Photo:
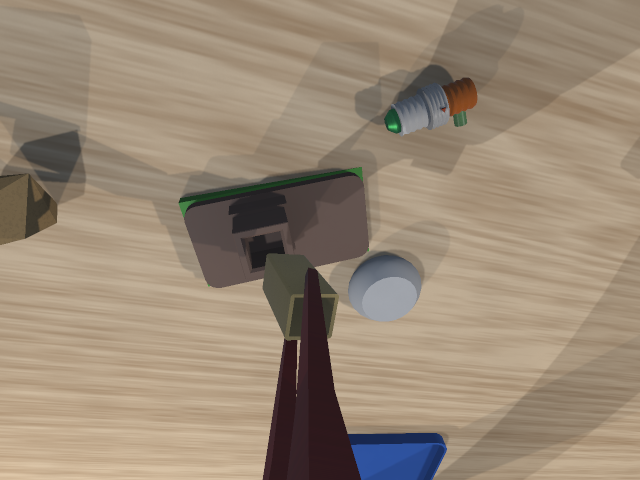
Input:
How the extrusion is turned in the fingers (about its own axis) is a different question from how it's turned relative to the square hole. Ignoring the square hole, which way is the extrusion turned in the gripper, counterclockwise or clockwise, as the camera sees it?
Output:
It's turned counterclockwise in the gripper.
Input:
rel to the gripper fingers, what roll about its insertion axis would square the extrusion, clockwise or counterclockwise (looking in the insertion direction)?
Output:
clockwise
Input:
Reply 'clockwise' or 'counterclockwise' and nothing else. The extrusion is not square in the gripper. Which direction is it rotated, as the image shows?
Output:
counterclockwise
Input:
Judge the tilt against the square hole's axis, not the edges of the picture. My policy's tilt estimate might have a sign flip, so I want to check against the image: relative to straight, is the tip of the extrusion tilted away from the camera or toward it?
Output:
The tip is tilted away from the camera.
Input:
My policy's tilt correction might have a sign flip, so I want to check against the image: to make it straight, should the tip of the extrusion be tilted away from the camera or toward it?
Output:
The tip should be tilted toward the camera.
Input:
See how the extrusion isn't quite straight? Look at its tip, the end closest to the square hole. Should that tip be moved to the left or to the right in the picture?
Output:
Right
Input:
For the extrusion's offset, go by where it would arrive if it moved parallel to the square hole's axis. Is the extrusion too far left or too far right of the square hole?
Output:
right
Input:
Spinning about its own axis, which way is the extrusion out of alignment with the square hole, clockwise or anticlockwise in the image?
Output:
It's out clockwise.
